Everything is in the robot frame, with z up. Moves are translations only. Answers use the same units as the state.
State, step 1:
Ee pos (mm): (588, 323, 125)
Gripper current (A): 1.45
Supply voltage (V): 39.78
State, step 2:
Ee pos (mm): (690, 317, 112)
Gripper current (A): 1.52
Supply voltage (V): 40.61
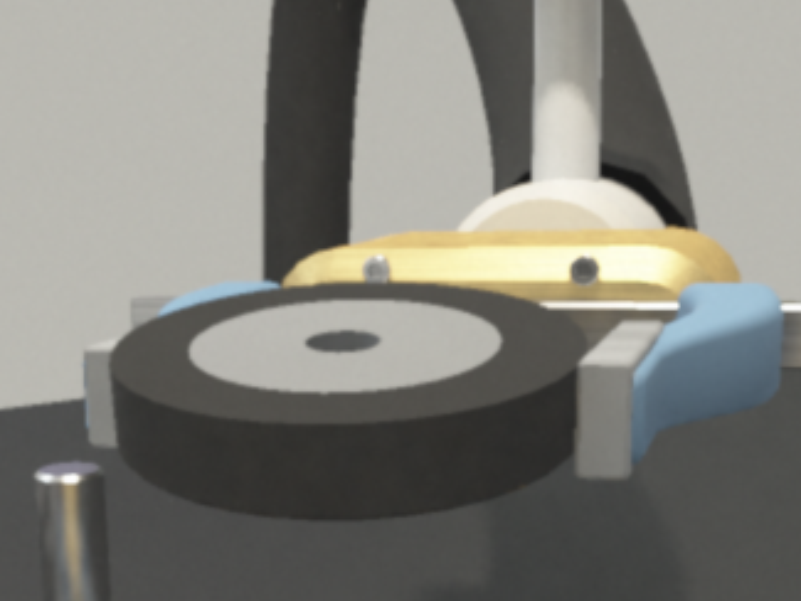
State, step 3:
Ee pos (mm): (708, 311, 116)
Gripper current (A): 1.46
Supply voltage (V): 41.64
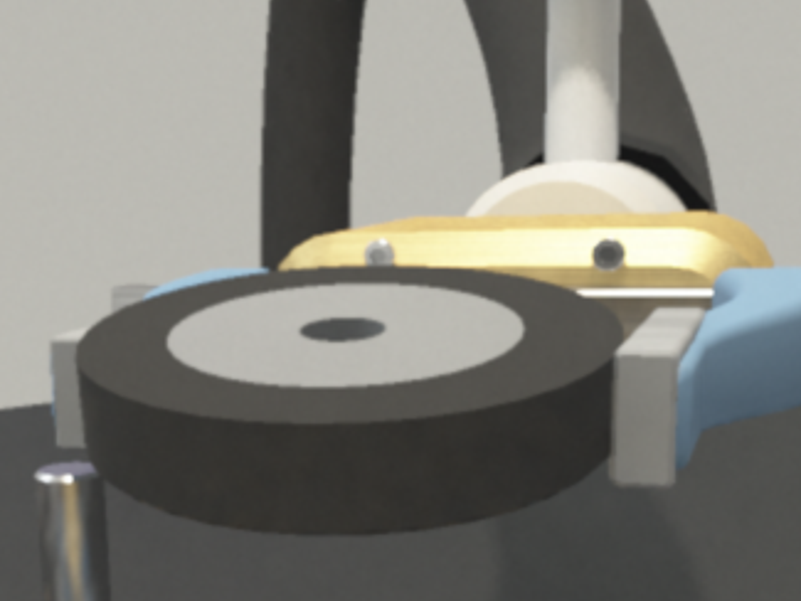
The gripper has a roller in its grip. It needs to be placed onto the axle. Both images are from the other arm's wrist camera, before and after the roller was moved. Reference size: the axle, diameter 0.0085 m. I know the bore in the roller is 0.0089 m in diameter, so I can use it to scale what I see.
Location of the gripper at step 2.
(690, 317, 112)
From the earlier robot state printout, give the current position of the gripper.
(708, 311, 116)
